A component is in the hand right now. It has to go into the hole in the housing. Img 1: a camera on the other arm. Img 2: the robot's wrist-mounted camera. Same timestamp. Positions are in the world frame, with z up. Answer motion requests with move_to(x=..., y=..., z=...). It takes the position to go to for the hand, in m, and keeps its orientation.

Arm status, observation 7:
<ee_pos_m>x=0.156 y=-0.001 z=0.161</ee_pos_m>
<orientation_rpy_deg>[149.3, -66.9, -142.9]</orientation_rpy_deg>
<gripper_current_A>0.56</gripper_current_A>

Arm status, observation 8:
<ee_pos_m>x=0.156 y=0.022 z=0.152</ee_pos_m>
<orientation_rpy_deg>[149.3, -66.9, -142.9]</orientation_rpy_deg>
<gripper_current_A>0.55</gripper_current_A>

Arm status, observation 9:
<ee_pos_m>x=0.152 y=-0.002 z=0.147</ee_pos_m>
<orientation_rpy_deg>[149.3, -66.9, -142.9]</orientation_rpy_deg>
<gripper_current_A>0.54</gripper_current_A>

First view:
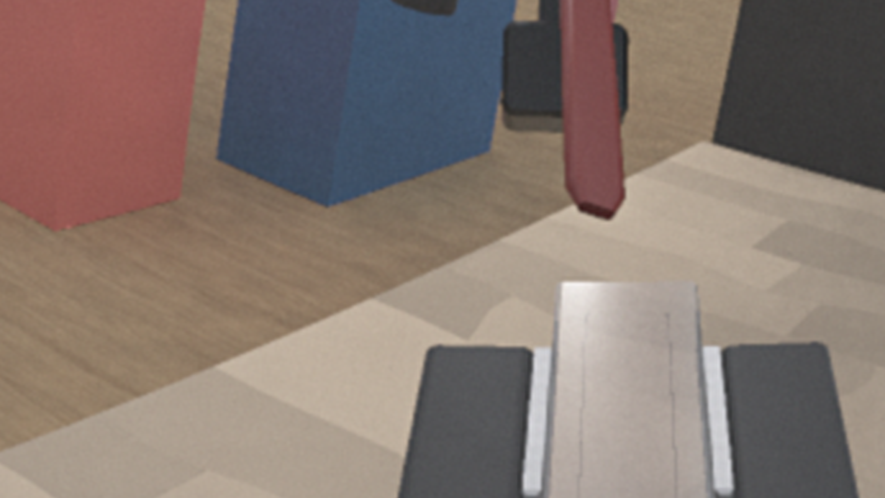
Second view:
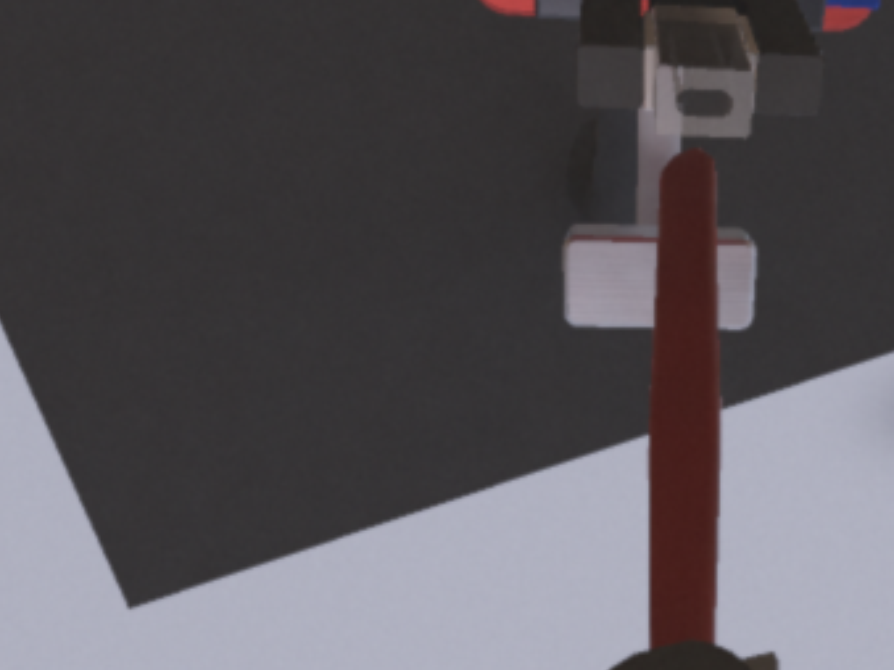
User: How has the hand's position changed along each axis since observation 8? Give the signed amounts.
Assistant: x=-0.004 y=-0.024 z=-0.005

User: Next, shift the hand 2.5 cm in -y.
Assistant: move_to(x=0.152, y=-0.027, z=0.147)
